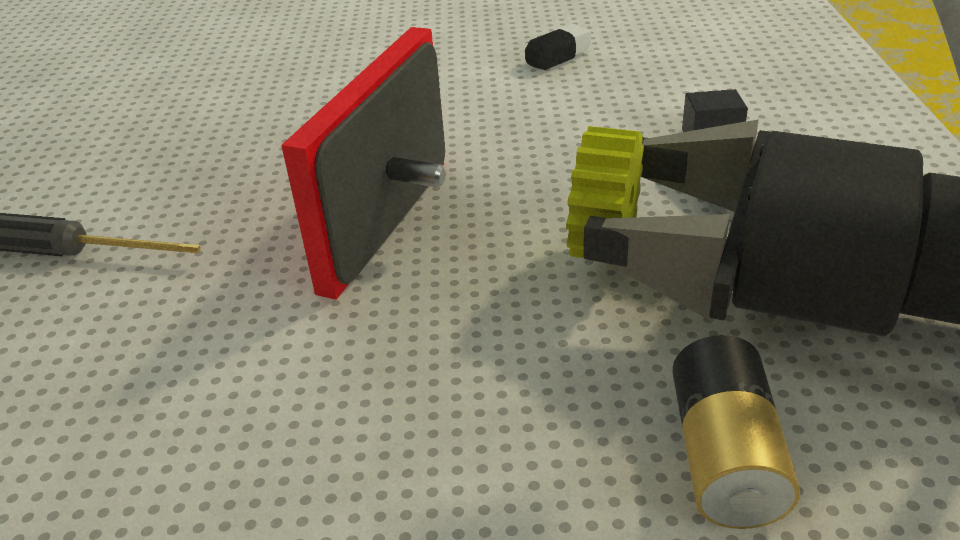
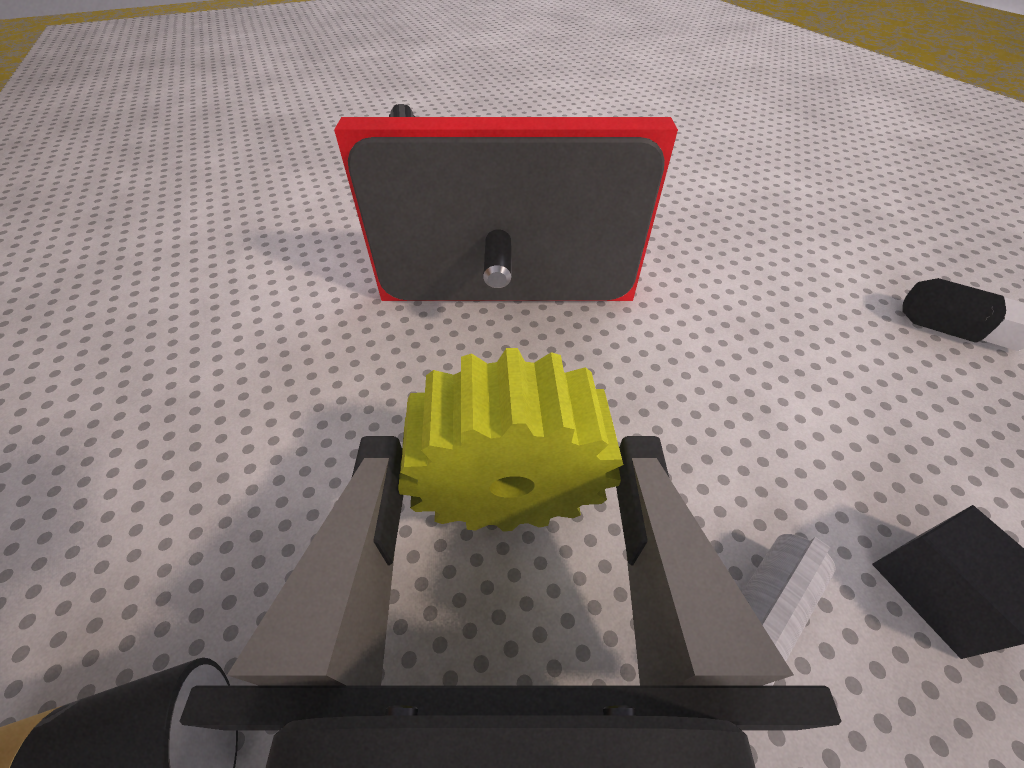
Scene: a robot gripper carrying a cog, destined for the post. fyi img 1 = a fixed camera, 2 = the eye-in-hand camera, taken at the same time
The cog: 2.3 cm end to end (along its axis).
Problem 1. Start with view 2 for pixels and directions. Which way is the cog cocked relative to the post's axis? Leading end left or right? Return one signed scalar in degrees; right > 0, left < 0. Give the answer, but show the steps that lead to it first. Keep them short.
Leading end at [506, 417]
20 mm back along its center line: [511, 478]
If it were straight, that would be at [506, 478]
The difference has a component of 5.0 px right
At about 3.73 px/mm, that's 5.0 / 3.73 = 1.3 mm
Its rear end leans asin(1.3 / 20) = 4° that way, so its leading end points left
Answer: -4
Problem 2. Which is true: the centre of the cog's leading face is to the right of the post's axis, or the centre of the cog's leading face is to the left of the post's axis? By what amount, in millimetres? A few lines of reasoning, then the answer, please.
Leading end at [506, 417], post at [497, 279]
Gap along the axis ≈ 66.4 mm
Pushed straight on, it lands at [507, 276]
Its miss has a component of 10.4 px right
Scale that way ≈ 2.58 px/mm
Offset = 10.4 / 2.58 = 4.0 mm
Answer: right, 4.0 mm
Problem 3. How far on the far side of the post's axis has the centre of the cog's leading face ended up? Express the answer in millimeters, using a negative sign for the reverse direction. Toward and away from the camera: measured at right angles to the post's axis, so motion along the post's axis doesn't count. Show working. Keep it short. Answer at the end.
View 2: leading end at [506, 417], post at [497, 279]
View 1: leading end at [581, 192], post at [442, 176]
Let g be the gap along the axis, d the offset away from view 2's camera, and s the offset to the right in view 2
s ≈ 4.0 mm
In view 2 it looks 39.5 mm out along the axis: 0.61 g + 0.79 d - 0.01 s = 39.5
In view 1 it looks 62.4 mm out along the axis: 0.92 g + 0.21 d + 0.32 s = 62.4
Solving: g = 66.8 mm, d = -1.5 mm
Answer: -1.5
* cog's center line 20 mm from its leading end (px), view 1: [625, 197]
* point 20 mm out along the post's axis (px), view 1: [482, 183]
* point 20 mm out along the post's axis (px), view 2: [496, 314]
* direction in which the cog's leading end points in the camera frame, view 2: [-0.07, -0.77, 0.64]
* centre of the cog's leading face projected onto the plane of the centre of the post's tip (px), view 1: [445, 169]
